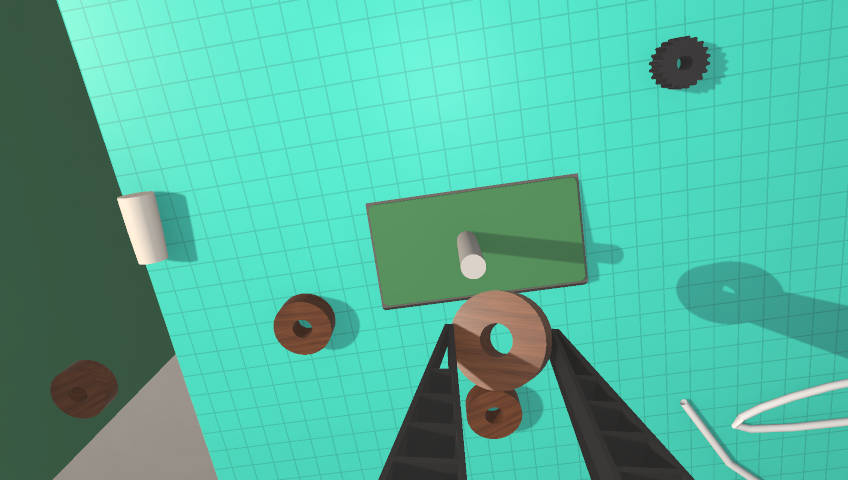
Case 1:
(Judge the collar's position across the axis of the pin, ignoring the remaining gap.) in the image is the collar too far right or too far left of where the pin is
too far right

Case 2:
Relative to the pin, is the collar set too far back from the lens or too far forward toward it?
Too far back from the lens, 20 mm.

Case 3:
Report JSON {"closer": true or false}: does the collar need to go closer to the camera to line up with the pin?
{"closer": true}

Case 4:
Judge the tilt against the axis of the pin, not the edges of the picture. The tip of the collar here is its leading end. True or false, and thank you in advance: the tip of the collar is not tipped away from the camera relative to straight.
False

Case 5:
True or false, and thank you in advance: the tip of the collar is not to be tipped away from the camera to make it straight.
True

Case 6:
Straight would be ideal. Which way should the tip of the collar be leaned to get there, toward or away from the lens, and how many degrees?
Toward the lens, 22°

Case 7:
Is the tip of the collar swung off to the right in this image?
Yes.

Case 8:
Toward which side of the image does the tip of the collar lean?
Right
